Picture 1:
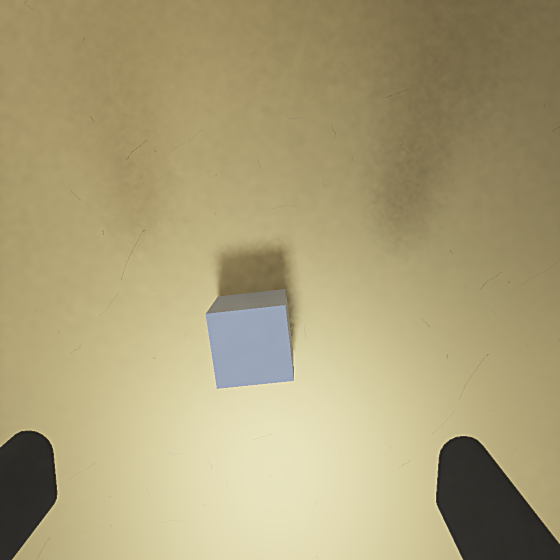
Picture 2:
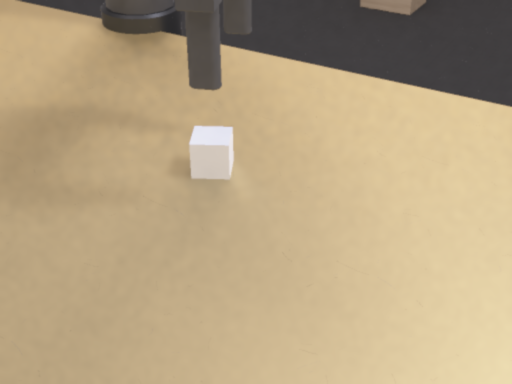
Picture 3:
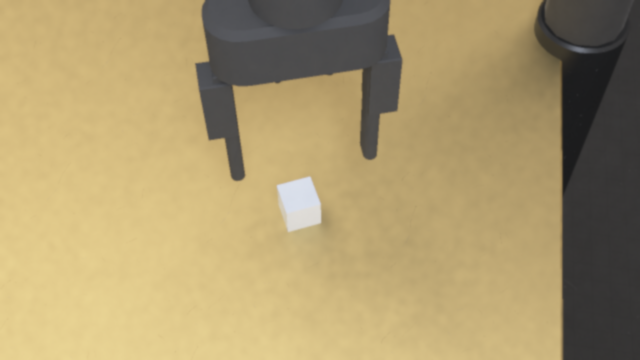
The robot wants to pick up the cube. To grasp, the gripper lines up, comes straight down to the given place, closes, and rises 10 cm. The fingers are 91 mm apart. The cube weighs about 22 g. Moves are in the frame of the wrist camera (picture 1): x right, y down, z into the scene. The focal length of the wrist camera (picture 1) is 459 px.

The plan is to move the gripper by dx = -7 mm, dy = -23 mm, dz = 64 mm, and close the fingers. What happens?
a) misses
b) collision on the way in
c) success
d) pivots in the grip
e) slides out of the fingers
c

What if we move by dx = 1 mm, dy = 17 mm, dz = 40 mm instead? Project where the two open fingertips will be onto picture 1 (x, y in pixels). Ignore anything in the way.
(120, 472) and (398, 476)
